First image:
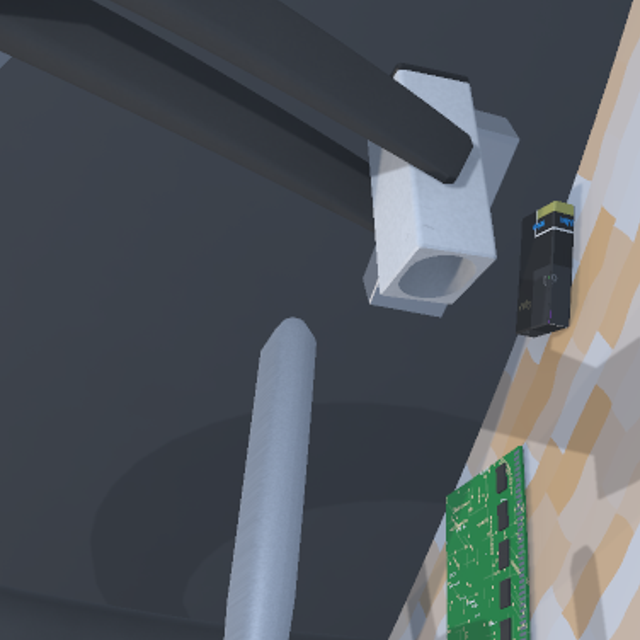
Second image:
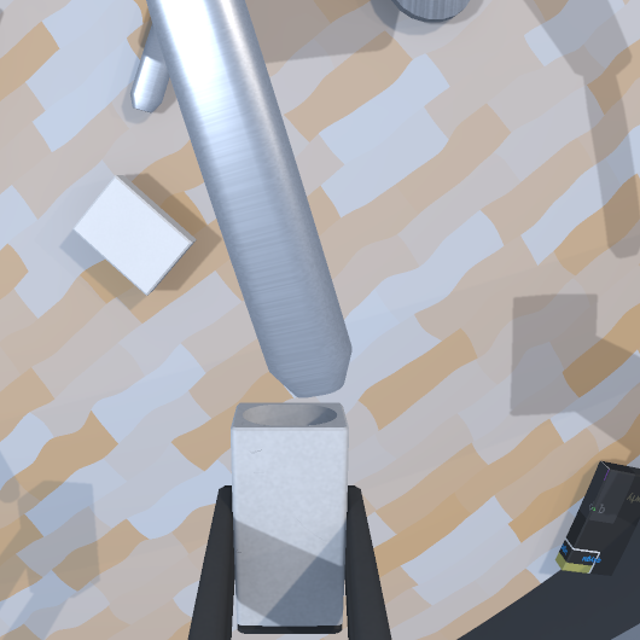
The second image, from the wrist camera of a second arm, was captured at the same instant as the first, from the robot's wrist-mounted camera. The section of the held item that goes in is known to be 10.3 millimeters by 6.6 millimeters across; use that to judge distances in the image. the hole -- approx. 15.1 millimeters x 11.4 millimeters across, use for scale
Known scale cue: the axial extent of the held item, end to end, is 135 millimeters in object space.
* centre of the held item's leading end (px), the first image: (289, 330)
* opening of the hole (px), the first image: (436, 277)
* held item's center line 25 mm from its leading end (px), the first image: (276, 460)
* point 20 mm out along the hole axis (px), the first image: (447, 390)
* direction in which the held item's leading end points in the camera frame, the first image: [0.13, -0.76, 0.64]
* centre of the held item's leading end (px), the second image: (319, 388)
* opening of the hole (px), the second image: (289, 414)
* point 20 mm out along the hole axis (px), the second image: (289, 289)
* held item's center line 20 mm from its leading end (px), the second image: (268, 230)
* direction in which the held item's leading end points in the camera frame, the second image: [0.29, 0.92, 0.26]
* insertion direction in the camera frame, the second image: [0.00, 1.00, 0.09]
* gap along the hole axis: 10.9 mm
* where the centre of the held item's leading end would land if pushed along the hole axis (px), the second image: (318, 472)
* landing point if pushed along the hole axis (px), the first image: (288, 269)

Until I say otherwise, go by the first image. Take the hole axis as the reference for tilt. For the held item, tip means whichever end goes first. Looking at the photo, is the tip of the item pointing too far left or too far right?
It's pointing too far right.

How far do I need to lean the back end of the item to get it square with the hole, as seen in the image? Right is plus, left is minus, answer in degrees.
3.2°

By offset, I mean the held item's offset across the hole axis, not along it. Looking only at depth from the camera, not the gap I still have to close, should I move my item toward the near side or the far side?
Toward the far side.

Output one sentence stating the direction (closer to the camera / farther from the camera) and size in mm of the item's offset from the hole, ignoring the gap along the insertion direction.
The item is 5.7 mm closer to the camera.

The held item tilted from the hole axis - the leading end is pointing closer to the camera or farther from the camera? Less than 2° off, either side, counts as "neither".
farther

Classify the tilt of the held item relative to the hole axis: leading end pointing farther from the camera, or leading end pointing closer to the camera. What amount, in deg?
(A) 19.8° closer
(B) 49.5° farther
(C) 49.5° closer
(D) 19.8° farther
D

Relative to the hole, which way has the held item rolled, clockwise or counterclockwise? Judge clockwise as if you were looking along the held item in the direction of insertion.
clockwise
